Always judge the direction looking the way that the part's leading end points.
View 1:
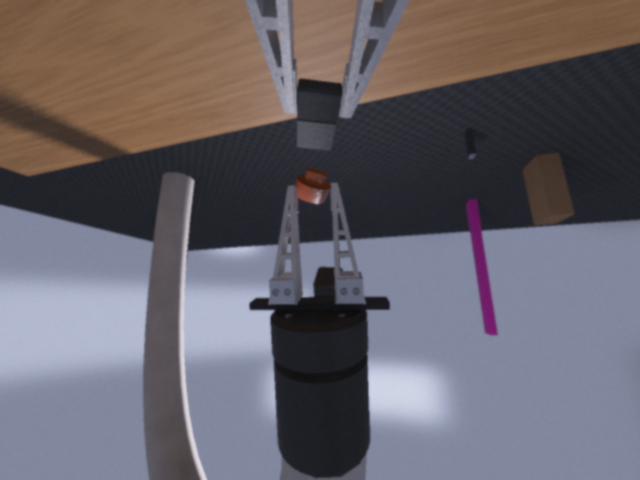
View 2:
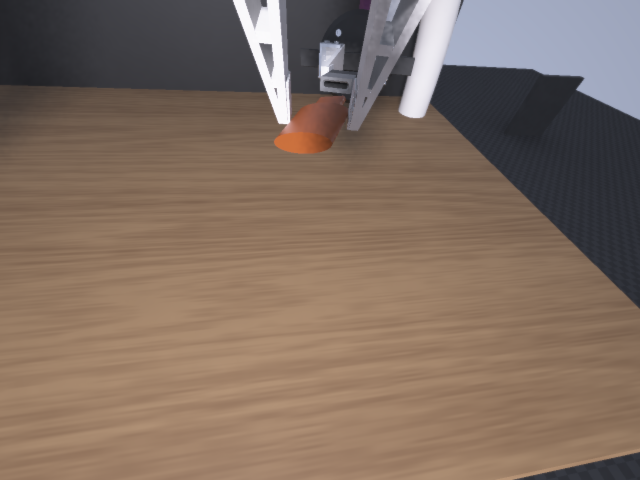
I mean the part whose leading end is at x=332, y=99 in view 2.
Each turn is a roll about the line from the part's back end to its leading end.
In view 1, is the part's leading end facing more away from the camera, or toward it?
toward
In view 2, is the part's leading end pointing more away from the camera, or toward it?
away
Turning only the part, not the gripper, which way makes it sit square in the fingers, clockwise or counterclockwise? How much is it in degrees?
clockwise, 14 deg
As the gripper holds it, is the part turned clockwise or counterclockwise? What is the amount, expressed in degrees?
counterclockwise, 14 deg
